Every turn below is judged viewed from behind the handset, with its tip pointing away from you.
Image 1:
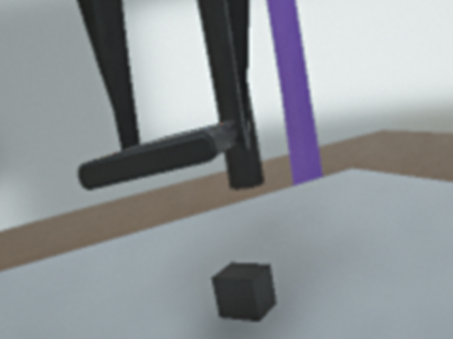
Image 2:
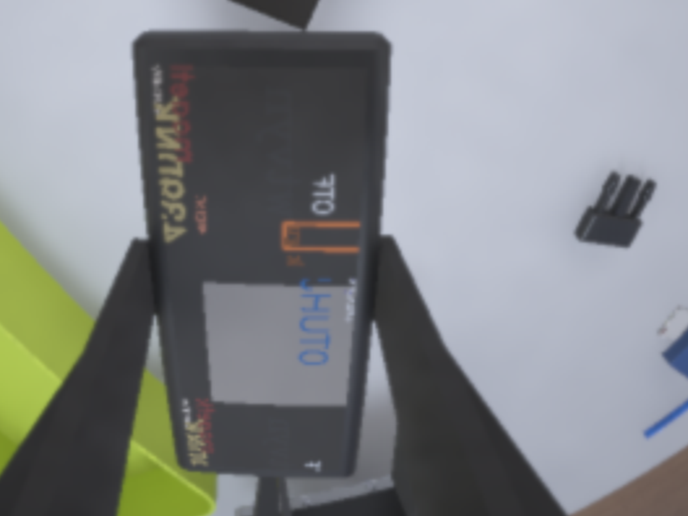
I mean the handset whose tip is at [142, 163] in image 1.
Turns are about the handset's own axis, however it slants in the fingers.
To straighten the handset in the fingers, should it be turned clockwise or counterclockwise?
counterclockwise
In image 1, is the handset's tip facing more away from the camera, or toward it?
toward
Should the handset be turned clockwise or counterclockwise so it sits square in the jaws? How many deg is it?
counterclockwise, 5 degrees
